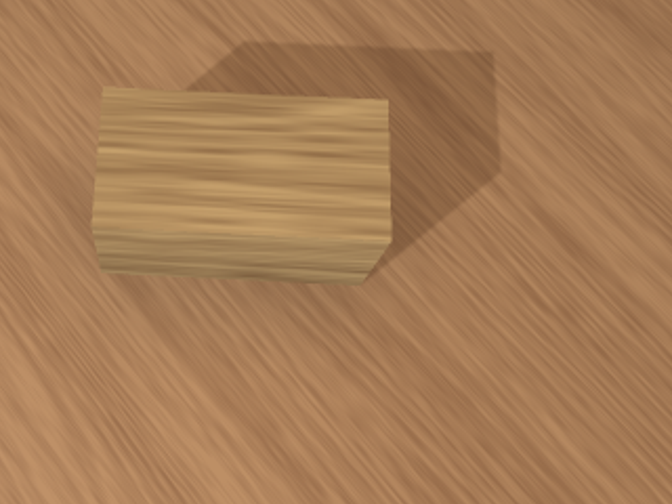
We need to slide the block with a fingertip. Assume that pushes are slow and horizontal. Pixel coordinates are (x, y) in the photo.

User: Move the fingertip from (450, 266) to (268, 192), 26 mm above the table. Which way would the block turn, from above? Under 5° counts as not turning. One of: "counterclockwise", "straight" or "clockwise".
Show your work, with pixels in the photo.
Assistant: In the photo, it goes mostly left.
The center of mass is at (237, 190). Projected to the push's height, it's at (239, 180).
The push's line passes through the center of mass.
Pushing left, through the center of mass, slides it with almost no turn.
Answer: straight
